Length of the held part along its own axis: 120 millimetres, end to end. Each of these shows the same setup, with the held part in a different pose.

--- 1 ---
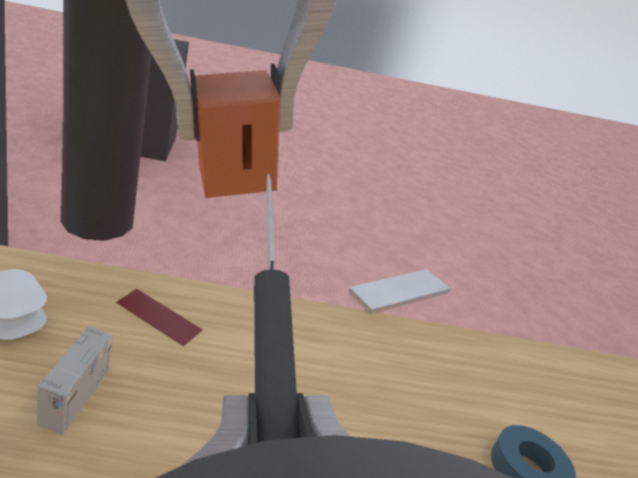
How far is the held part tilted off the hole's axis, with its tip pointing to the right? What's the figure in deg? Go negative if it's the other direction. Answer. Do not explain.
12

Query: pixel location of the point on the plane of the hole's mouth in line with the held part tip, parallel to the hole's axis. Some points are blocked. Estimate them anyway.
(254, 146)

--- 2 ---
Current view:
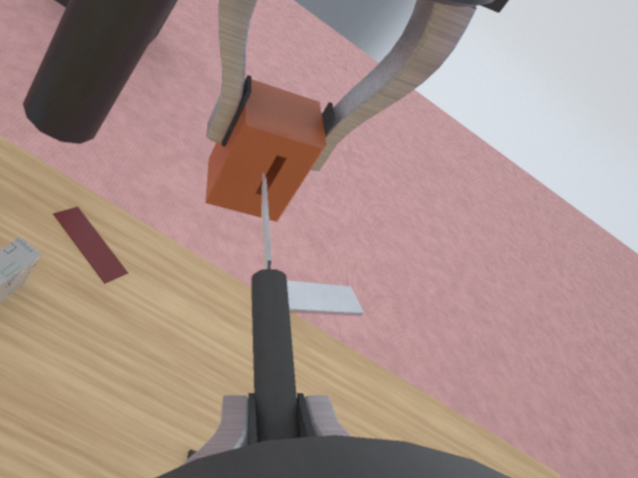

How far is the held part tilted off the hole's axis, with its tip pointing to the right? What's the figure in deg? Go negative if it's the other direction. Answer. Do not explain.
-1

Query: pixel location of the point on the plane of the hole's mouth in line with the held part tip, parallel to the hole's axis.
(262, 169)

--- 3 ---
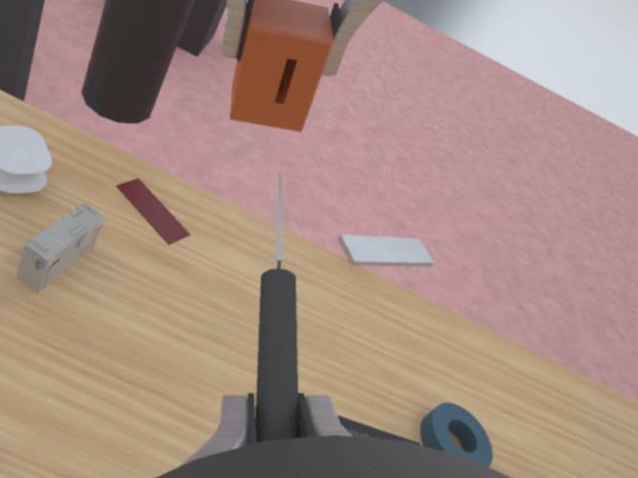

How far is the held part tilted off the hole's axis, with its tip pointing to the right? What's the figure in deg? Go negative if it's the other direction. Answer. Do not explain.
1

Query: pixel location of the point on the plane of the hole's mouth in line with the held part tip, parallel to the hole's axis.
(277, 116)
